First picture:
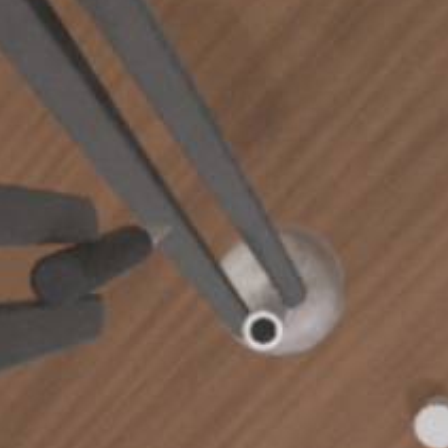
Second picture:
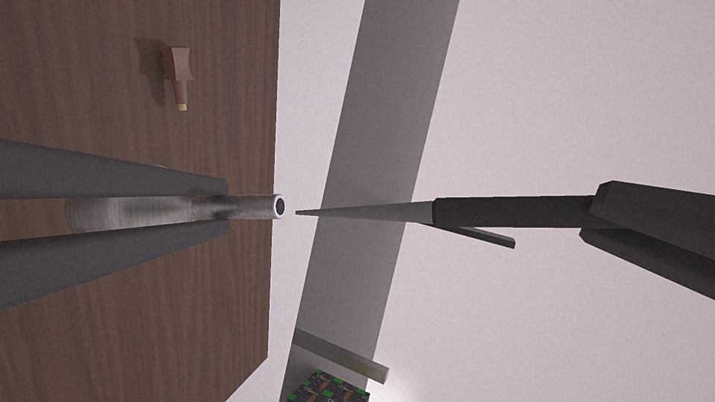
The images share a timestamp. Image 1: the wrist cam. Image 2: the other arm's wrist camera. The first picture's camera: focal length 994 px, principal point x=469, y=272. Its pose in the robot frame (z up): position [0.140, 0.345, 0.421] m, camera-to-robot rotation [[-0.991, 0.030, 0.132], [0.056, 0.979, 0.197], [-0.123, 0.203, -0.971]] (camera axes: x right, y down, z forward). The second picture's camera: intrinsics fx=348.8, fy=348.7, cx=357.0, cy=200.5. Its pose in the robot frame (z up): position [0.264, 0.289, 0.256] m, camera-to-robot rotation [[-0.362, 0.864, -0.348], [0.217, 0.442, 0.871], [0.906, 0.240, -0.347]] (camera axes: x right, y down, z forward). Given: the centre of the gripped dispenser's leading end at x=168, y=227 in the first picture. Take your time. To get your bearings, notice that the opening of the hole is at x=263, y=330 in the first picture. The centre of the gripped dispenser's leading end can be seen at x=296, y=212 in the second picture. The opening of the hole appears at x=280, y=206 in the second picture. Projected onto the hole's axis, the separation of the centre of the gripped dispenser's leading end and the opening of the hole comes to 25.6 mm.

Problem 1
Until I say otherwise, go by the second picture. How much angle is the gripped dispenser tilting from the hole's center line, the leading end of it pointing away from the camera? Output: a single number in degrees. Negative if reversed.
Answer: 0

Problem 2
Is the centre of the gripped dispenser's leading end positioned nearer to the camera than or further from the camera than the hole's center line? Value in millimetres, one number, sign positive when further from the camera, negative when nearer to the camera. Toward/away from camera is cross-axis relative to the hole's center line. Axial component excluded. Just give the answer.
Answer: -35.0

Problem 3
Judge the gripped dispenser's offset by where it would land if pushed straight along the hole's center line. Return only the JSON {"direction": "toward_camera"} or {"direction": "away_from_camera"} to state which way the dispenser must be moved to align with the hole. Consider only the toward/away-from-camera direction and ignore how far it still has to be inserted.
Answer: {"direction": "away_from_camera"}

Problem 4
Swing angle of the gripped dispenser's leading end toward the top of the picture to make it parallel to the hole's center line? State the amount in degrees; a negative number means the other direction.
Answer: 0

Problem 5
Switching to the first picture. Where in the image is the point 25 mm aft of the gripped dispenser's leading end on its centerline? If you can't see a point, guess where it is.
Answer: x=147, y=236

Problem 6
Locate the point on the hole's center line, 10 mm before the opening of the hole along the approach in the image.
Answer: x=260, y=338

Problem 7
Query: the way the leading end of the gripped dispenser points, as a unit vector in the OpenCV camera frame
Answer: [-0.13, -0.13, 0.98]

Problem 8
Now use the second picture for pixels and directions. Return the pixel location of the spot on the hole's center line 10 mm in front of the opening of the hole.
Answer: x=302, y=206

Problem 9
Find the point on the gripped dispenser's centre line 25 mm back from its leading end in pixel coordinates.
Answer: x=378, y=212

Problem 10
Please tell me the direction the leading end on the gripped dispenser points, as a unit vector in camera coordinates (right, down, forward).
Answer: [-0.95, 0.01, 0.30]

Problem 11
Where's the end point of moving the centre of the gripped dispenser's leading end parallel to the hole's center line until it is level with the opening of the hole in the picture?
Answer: x=223, y=212

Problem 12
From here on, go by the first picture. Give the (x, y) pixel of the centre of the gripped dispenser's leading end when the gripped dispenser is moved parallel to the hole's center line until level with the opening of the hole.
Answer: x=185, y=218

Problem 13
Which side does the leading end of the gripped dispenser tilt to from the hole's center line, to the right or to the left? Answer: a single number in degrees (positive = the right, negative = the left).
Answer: 0
